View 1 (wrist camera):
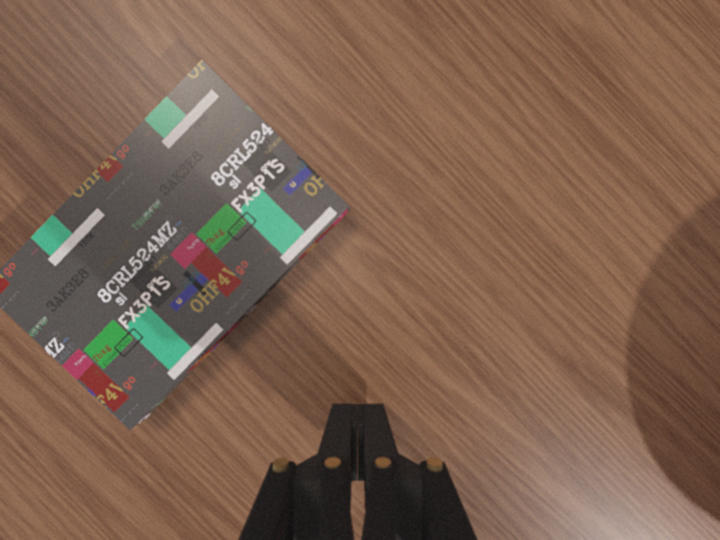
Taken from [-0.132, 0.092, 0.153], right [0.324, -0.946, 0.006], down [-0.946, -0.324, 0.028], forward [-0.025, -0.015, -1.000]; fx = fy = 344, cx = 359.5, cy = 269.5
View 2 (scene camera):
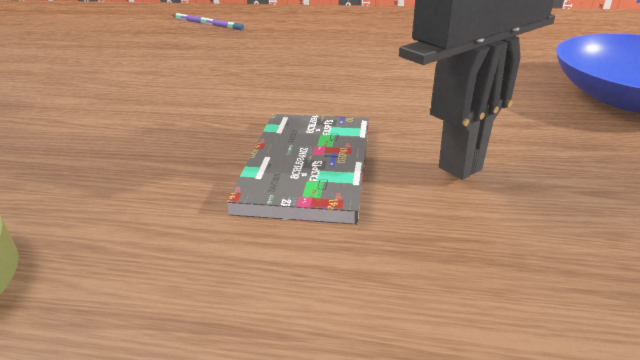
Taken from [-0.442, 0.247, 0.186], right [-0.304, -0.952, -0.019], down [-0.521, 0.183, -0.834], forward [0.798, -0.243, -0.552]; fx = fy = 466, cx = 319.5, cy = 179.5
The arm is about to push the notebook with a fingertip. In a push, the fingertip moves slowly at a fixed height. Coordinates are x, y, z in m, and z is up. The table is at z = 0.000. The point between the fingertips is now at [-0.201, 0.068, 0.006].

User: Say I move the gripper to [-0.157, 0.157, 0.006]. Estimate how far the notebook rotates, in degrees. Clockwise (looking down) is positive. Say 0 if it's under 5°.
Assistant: 0
